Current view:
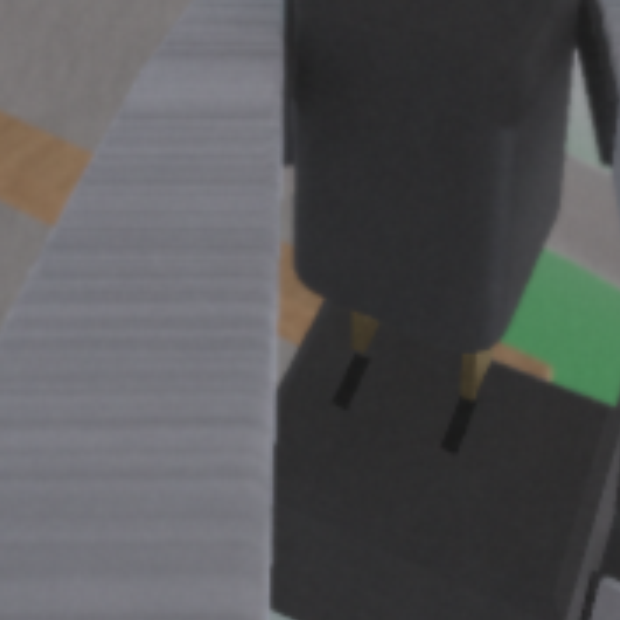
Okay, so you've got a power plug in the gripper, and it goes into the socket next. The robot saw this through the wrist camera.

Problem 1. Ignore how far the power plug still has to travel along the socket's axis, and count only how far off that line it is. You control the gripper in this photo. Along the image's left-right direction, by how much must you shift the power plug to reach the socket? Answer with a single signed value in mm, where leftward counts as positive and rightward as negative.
+1.7 mm

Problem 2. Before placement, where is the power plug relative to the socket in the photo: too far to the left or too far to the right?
It's too far to the right.

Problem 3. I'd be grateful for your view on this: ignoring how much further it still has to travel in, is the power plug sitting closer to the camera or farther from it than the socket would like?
farther

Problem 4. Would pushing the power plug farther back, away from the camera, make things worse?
Yes
